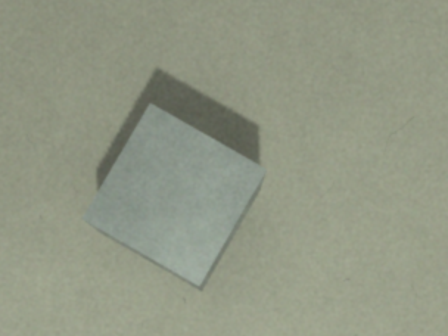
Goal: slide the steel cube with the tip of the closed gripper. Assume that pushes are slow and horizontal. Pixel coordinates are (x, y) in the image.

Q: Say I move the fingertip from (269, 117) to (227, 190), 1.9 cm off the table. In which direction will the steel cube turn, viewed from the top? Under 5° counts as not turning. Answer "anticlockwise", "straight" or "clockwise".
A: clockwise

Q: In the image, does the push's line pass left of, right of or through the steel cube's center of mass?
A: Right of it

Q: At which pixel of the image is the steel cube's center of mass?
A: (177, 203)

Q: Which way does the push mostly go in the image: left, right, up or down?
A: down
